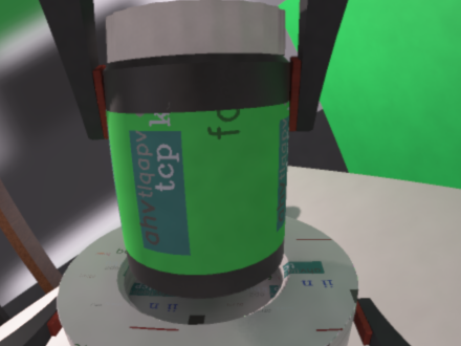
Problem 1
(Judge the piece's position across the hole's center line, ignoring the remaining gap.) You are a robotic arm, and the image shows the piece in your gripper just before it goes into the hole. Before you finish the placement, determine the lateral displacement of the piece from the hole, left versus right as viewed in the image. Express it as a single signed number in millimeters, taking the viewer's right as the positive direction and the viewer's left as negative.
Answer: +1 mm
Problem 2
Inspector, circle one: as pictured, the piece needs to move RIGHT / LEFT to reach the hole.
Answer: Left
